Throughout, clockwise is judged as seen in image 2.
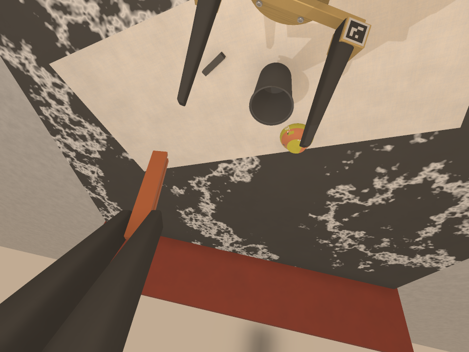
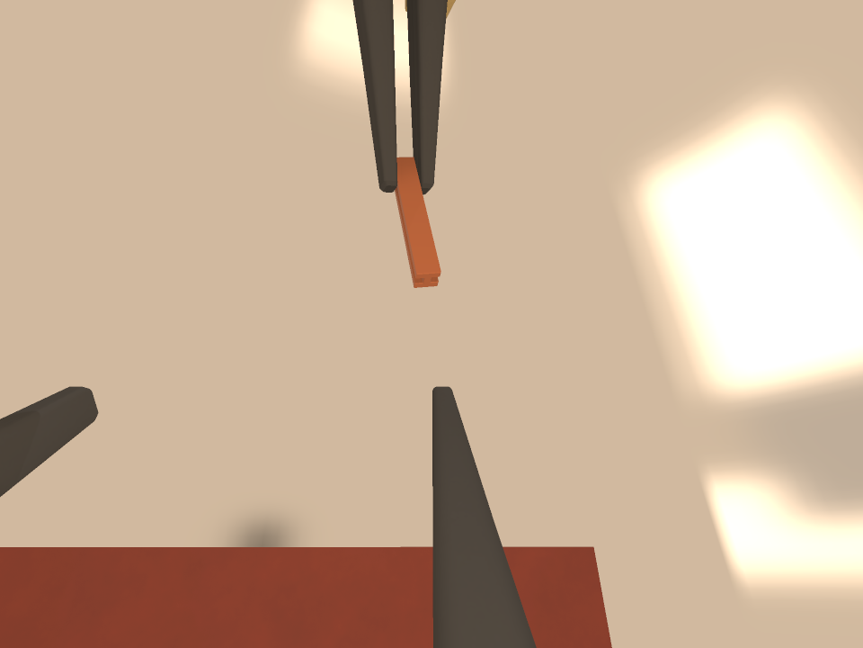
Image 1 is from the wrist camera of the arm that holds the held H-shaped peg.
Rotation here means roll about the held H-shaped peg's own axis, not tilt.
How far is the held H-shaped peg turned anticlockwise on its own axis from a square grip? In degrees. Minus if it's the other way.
7
